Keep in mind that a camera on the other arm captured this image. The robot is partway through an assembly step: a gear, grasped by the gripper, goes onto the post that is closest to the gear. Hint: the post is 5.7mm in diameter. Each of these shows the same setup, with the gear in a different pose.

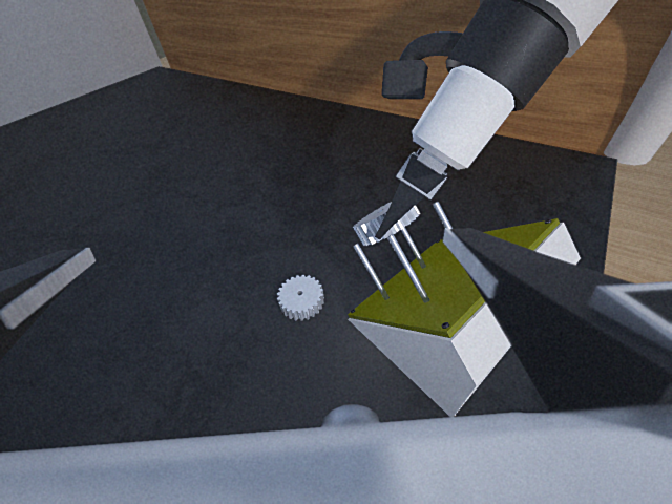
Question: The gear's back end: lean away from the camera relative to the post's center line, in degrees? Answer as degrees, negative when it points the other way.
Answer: -1

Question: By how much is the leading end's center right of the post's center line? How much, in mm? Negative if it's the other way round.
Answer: 3.2

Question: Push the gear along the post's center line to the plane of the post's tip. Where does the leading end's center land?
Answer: (393, 234)

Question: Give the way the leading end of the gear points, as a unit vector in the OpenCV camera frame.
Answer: [0.52, 0.84, 0.16]

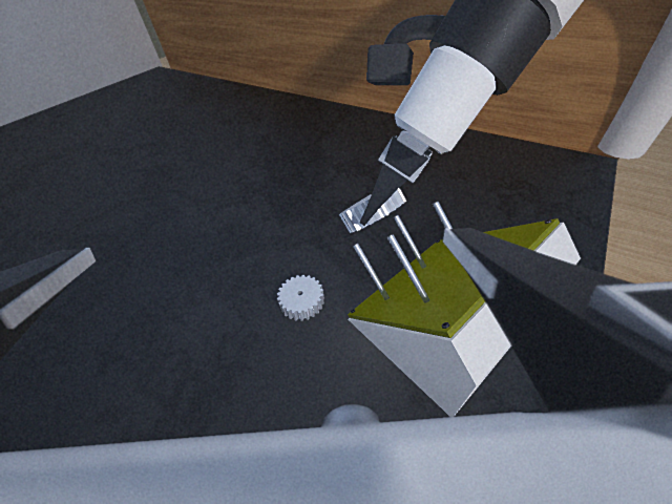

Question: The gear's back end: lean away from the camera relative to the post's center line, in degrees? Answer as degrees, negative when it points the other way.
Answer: 0

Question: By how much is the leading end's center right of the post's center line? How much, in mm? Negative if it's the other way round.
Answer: -1.4

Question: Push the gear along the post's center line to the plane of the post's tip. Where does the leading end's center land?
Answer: (388, 237)

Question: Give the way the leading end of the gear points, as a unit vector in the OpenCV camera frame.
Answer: [0.51, 0.85, 0.14]

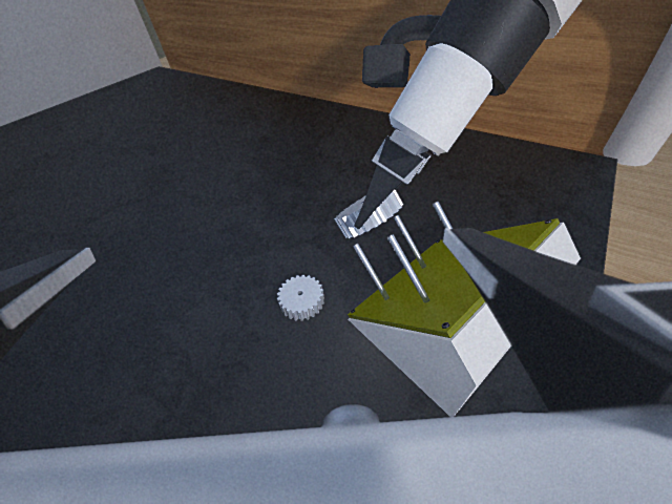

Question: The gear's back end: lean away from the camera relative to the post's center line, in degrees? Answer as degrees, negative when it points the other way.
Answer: -5

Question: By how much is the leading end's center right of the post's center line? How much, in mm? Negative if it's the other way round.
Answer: -5.5

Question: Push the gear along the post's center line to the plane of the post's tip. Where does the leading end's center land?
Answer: (385, 240)

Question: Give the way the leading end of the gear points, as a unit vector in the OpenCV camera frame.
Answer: [0.52, 0.82, 0.22]

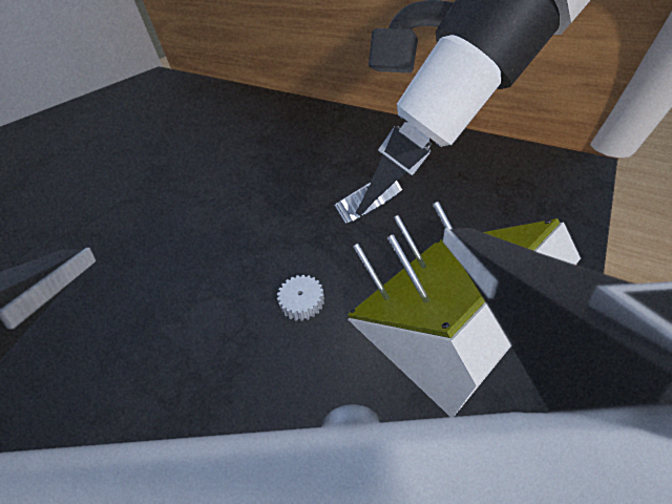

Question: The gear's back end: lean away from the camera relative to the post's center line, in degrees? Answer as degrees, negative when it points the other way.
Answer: 0

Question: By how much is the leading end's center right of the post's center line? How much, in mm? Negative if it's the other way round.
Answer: -0.4

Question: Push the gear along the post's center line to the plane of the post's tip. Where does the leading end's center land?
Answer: (389, 236)

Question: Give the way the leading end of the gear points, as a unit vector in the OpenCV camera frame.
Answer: [0.52, 0.84, 0.15]

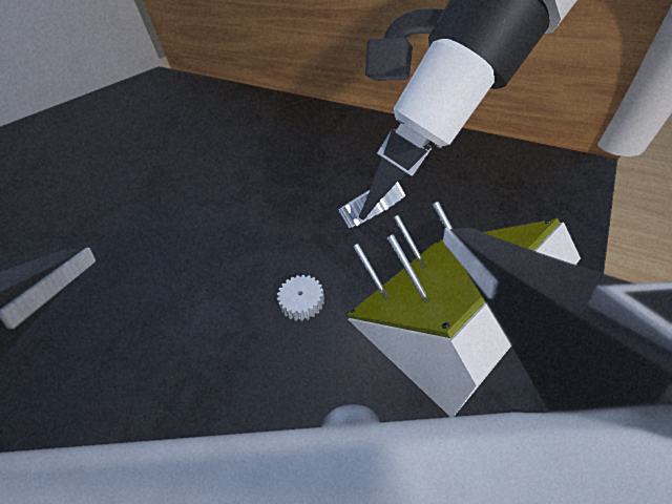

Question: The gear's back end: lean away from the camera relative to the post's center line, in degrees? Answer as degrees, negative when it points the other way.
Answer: 0

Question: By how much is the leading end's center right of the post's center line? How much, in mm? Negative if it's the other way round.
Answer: 0.0

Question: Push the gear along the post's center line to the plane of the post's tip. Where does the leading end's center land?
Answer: (390, 236)

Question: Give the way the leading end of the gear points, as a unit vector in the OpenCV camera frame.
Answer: [0.51, 0.85, 0.14]
